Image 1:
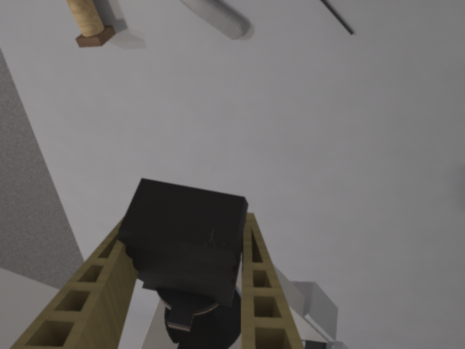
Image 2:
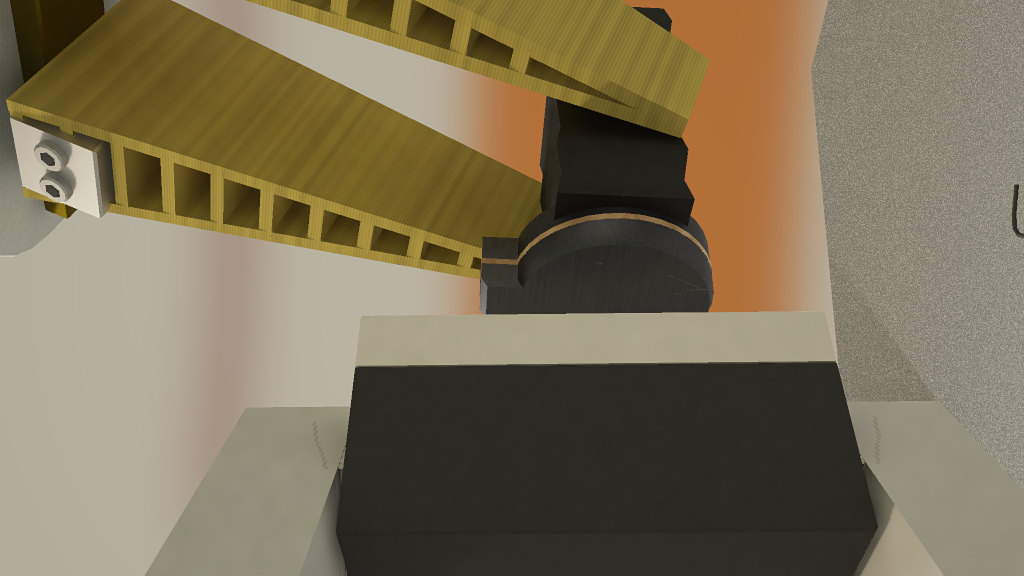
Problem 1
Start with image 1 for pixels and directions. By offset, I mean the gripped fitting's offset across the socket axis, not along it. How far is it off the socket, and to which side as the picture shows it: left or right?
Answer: 1.4 mm to the left
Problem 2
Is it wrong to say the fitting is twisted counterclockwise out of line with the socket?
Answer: No
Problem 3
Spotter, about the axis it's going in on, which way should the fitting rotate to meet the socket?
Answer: Clockwise
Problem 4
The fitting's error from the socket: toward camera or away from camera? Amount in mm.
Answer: Away from camera, 7.4 mm.
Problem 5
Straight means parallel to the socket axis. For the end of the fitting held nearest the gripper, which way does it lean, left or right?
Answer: right
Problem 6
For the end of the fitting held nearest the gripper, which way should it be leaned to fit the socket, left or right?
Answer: left
